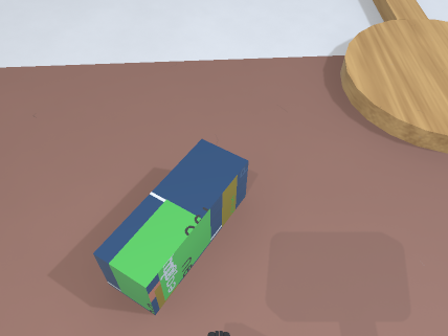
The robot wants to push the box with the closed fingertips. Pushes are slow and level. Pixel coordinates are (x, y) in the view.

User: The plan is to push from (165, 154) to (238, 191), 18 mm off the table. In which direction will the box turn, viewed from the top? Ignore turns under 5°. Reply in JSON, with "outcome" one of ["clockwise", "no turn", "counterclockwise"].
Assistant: {"outcome": "clockwise"}
